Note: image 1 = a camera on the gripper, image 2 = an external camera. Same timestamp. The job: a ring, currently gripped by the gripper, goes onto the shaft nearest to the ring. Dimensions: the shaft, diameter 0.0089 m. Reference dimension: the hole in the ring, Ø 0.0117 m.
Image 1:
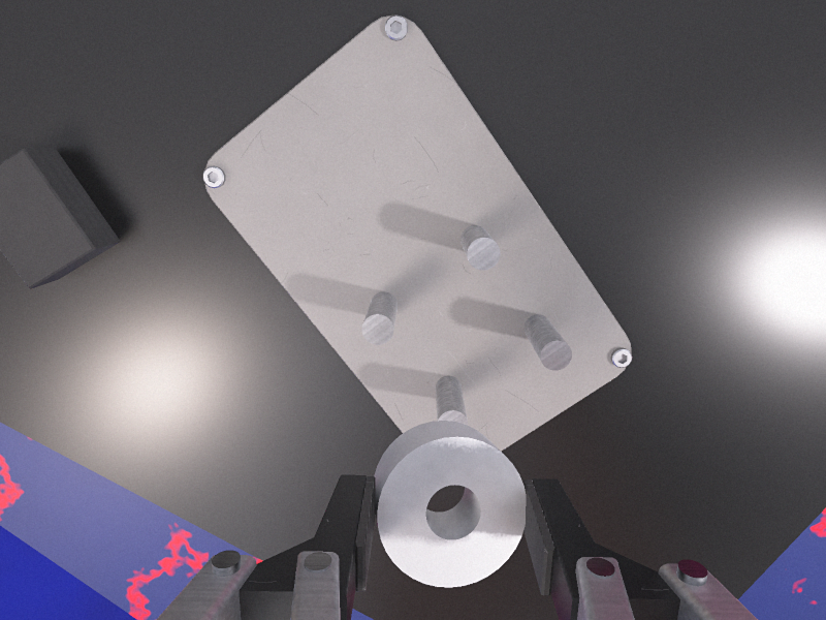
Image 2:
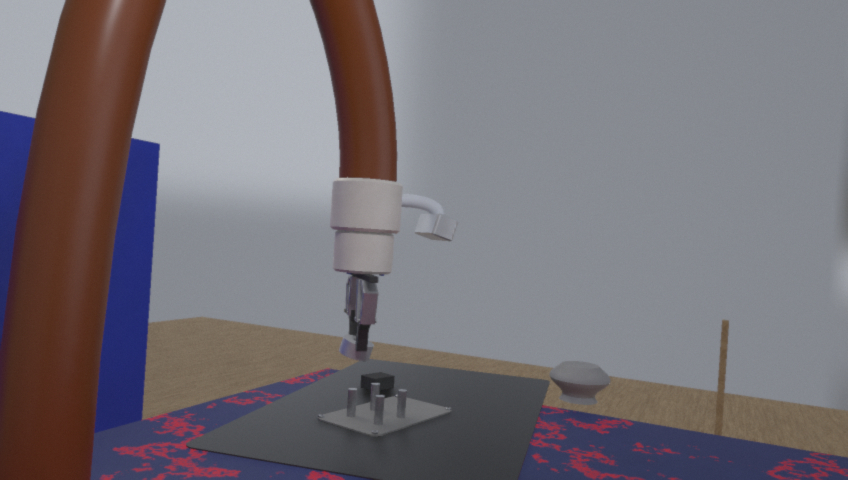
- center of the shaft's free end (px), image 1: (452, 424)
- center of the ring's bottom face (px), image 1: (440, 487)
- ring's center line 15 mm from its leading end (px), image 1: (453, 511)
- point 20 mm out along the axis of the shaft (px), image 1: (456, 459)
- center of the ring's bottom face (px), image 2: (354, 354)
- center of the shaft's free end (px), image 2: (352, 388)
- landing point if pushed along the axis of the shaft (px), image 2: (351, 387)
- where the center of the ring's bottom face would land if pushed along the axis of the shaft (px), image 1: (436, 424)
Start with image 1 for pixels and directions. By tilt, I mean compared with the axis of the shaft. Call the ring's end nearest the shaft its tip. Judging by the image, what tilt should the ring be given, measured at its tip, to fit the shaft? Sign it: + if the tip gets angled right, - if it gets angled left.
10°
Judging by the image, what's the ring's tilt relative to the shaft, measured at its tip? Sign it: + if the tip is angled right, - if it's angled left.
-10°
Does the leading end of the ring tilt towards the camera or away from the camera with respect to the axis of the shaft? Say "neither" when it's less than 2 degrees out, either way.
away
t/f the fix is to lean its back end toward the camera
false
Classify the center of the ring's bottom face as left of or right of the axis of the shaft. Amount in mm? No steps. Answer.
left, 4.6 mm
